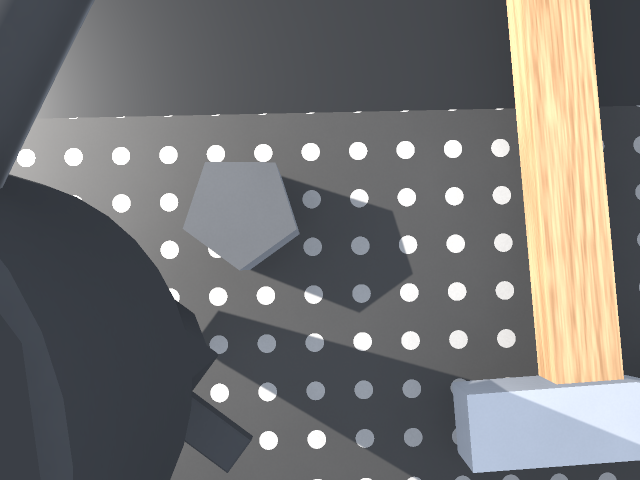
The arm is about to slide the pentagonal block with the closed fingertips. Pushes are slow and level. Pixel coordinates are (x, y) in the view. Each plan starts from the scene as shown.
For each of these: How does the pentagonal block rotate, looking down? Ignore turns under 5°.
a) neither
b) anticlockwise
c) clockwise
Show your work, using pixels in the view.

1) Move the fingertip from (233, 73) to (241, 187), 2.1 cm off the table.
Center of mass: (245, 214)
The line of the push goes through the center of mass.
That leaves almost no lever to turn it.
Answer: a

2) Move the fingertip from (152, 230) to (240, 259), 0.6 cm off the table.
Center of mass: (245, 214)
Looking along the push, its line passes 1.7 cm right of the center of mass.
Pushing on the right turns it counterclockwise.
Answer: b

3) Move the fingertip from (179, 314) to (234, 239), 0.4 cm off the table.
Center of mass: (245, 214)
Looking along the push, its line passes 0.1 cm right of the center of mass.
That leaves almost no lever to turn it.
Answer: a

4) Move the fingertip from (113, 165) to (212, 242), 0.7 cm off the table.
Center of mass: (245, 214)
Looking along the push, its line passes 1.7 cm right of the center of mass.
Pushing on the right turns it counterclockwise.
Answer: b

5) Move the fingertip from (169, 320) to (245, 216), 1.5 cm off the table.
Center of mass: (245, 214)
The line of the push goes through the center of mass.
That leaves almost no lever to turn it.
Answer: a
